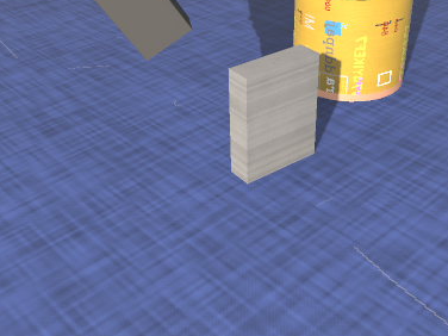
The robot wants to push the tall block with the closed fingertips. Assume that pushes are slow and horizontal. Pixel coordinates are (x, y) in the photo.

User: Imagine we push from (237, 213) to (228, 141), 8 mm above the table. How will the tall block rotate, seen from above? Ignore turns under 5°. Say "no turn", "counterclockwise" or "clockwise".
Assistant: clockwise
